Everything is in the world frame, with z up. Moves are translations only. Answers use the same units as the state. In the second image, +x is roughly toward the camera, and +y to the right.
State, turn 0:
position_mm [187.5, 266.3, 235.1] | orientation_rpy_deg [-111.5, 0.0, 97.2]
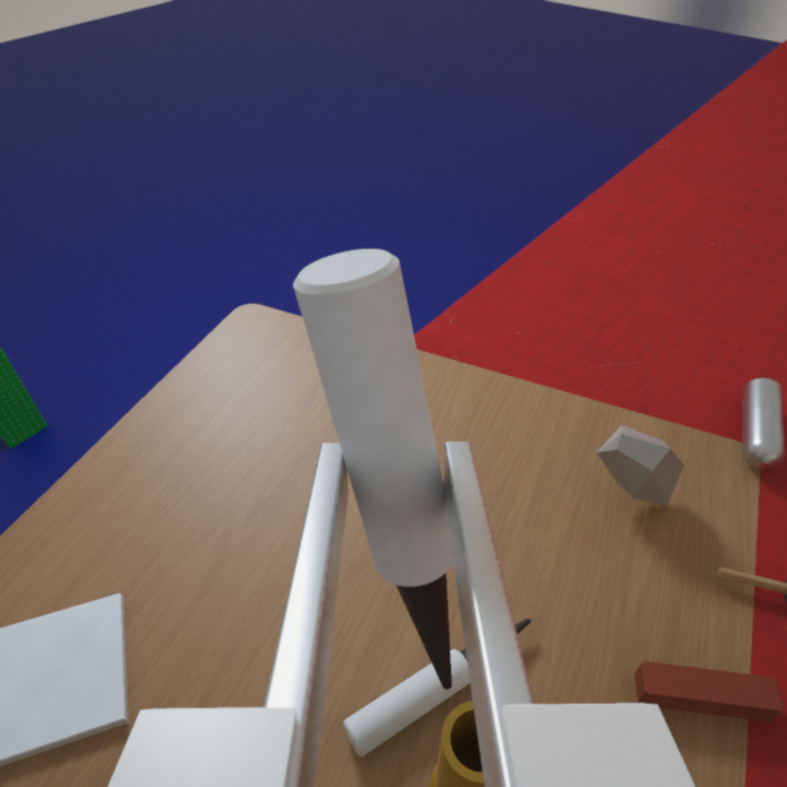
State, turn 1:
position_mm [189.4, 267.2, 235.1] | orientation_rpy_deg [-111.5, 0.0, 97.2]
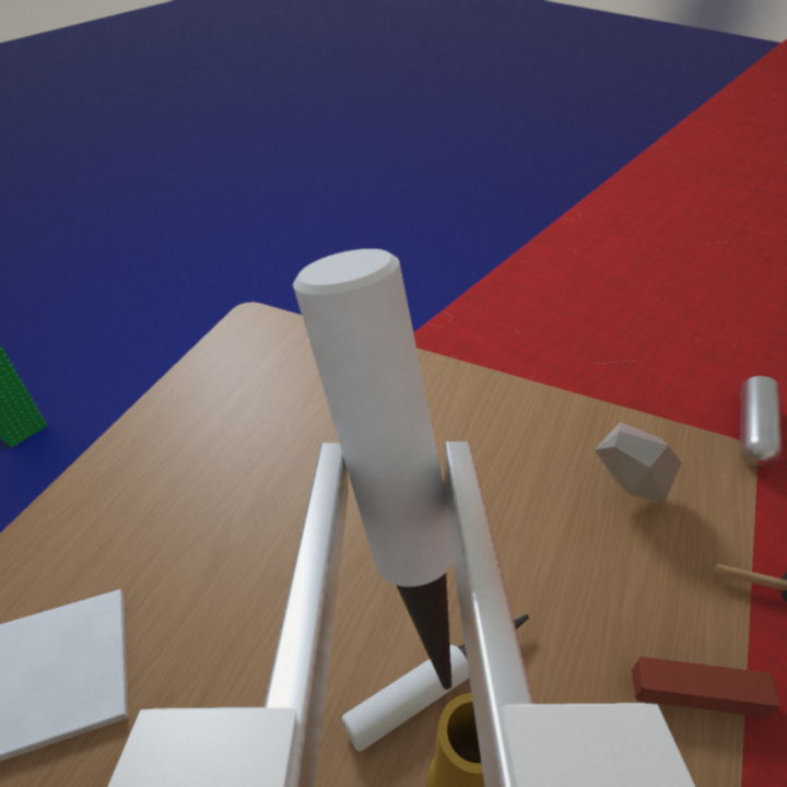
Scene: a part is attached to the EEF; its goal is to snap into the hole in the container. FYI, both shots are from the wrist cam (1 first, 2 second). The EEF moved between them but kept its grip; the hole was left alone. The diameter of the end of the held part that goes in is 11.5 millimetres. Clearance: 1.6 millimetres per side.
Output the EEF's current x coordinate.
189.4
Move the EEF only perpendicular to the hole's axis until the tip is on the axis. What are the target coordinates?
[188.1, 276.1, 235.1]
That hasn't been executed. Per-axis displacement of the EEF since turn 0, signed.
[1.9, 0.9, 0.0]
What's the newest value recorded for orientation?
[-111.5, 0.0, 97.2]
